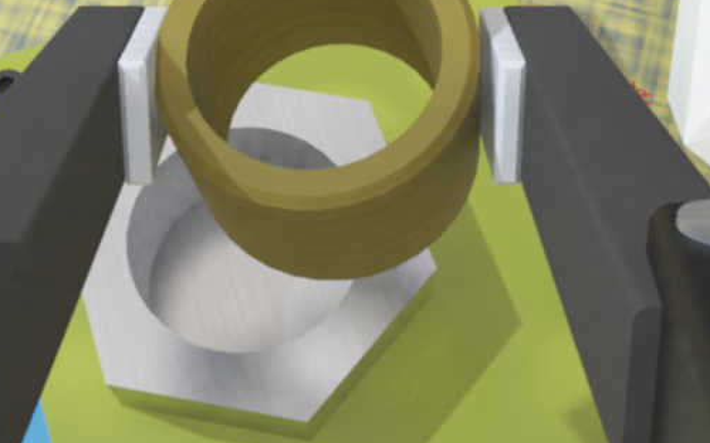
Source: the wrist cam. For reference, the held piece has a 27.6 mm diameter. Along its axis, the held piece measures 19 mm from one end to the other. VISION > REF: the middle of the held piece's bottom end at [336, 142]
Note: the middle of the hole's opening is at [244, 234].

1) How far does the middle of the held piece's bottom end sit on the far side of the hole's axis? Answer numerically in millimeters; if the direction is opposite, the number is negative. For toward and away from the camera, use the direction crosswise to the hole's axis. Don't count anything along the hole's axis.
-4.3

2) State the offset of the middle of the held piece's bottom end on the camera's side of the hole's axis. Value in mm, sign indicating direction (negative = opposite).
4.3

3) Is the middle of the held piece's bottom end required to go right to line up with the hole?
No

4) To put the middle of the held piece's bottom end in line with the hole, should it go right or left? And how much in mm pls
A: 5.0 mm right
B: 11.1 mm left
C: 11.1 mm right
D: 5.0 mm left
B

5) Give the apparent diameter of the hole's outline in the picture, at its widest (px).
237 px

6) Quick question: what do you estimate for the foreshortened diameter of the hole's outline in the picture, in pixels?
222 px

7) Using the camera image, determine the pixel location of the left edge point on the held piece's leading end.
[196, 166]

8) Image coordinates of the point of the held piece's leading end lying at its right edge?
[477, 118]

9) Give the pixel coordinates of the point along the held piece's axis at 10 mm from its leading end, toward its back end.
[325, 98]

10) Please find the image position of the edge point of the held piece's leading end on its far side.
[318, 19]

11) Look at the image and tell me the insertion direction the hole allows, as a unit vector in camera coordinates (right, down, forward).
[0.01, 0.47, 0.88]

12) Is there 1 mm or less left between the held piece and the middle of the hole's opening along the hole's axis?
No

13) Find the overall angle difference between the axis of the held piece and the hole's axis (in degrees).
5°
